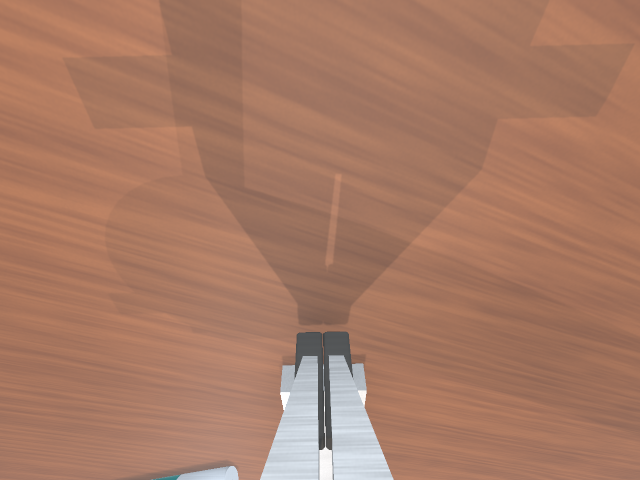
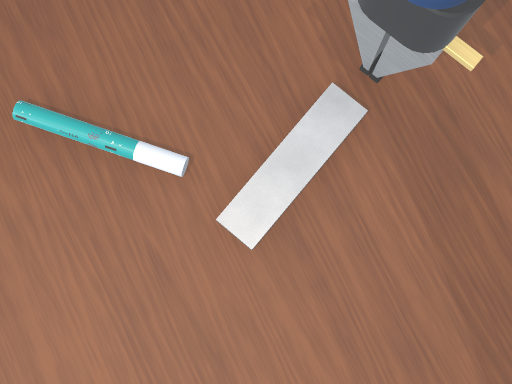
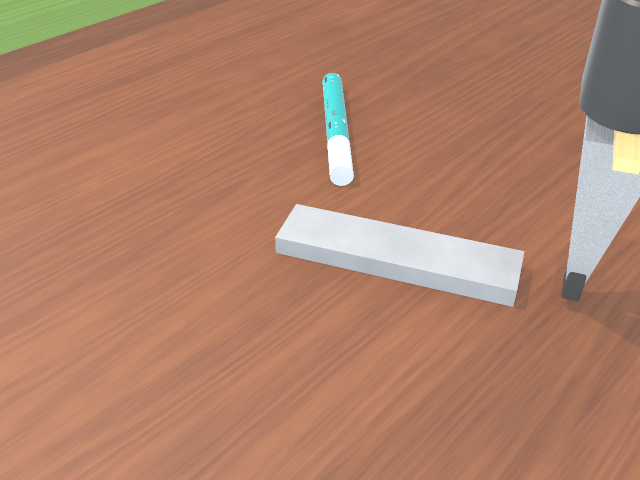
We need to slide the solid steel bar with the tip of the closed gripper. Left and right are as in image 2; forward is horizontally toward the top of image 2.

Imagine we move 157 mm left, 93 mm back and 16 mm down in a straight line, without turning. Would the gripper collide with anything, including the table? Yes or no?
Yes
